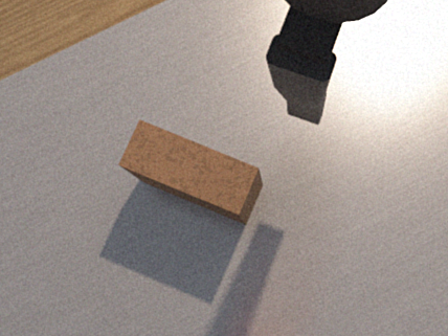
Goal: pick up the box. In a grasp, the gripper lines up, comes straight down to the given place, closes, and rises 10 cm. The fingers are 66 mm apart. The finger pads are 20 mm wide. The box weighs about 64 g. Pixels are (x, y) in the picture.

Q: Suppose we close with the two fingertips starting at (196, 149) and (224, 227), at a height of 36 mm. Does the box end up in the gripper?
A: No
